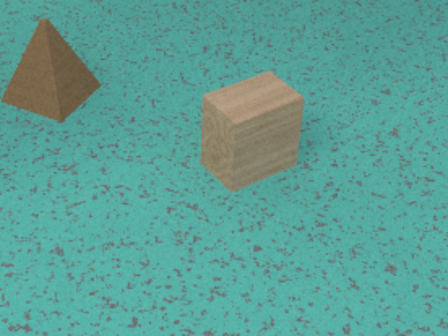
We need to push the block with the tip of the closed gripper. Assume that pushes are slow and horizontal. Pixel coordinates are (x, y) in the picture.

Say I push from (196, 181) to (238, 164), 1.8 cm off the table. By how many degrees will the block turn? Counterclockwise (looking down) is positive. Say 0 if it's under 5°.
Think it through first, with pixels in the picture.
In the picture, it goes mostly right.
The center of mass is at (250, 131). Projected to the push's height, it's at (250, 142).
The push's line passes below the center of mass.
Pushing right, below the center of mass, turns it counterclockwise.
Answer: 17
